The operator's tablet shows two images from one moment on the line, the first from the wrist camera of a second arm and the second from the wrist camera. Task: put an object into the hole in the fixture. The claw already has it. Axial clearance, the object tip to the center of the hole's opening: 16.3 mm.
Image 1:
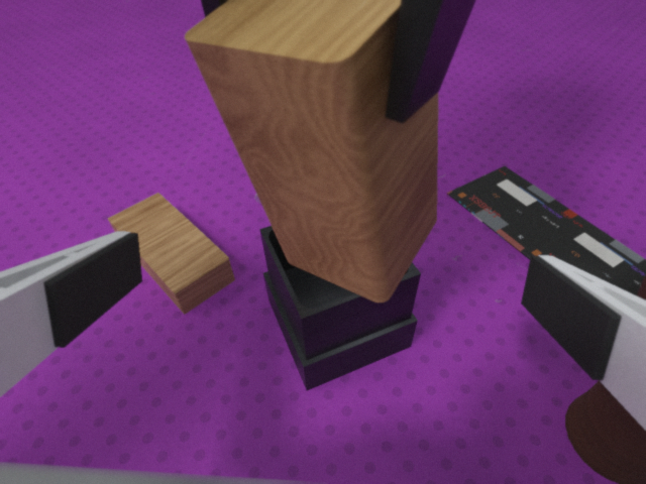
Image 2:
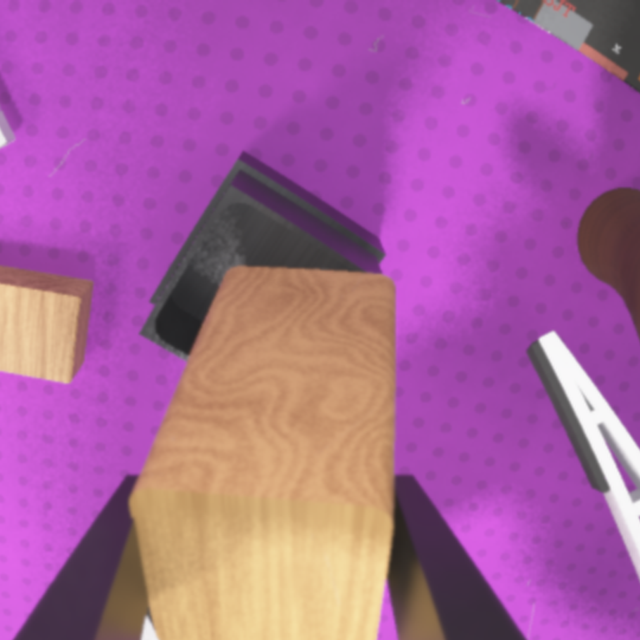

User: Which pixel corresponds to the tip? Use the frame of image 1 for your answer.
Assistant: [361, 238]

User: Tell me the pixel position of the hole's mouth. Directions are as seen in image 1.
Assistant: [336, 250]

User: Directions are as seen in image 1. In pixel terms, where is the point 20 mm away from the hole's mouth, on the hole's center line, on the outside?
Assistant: [335, 210]

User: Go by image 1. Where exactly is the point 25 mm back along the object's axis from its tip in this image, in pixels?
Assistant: [350, 183]

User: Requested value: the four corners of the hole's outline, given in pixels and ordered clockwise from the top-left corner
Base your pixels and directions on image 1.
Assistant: [264, 230], [361, 200], [414, 271], [304, 313]

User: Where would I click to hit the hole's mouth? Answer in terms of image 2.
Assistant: [259, 308]

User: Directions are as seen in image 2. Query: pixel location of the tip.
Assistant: [308, 344]

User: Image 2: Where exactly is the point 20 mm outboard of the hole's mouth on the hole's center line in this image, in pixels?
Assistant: [255, 336]

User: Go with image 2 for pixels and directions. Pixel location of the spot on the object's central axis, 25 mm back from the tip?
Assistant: [296, 405]

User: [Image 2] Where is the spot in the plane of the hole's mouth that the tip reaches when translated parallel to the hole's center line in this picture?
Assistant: [308, 321]

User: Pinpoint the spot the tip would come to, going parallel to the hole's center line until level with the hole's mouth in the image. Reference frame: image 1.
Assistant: [359, 269]

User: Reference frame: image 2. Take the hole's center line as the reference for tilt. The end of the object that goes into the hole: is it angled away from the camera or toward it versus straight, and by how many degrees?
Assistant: Toward the camera, 10°

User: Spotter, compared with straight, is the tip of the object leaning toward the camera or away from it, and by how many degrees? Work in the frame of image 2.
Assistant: Toward the camera, 10°

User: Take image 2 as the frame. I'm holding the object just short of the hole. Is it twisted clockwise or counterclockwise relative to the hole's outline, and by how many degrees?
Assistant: Counterclockwise, 33 degrees.

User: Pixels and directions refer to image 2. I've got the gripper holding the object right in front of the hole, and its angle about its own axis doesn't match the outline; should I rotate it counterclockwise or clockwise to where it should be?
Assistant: Rotate it 33° clockwise.

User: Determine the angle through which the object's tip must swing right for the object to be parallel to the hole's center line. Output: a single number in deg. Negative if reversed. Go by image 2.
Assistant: -5

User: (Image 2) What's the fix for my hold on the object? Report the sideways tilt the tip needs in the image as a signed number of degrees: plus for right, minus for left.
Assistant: -5°

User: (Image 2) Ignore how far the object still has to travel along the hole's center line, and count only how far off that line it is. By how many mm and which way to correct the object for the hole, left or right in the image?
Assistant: 12.4 mm left

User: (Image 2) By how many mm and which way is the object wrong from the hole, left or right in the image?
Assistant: 12.4 mm right

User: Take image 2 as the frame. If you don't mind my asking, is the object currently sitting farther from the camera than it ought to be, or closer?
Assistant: farther

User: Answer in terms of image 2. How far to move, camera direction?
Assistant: 2.4 mm toward the camera.

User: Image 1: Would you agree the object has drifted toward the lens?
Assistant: Yes

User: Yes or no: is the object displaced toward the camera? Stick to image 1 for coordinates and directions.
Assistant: Yes

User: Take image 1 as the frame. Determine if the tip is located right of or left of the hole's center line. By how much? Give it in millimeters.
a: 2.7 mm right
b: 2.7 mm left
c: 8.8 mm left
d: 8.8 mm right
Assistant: d

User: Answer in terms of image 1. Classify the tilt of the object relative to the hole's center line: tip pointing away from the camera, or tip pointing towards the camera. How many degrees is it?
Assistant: 5° away

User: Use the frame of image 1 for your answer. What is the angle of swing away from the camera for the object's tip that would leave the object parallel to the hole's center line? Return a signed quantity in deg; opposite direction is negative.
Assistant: -5
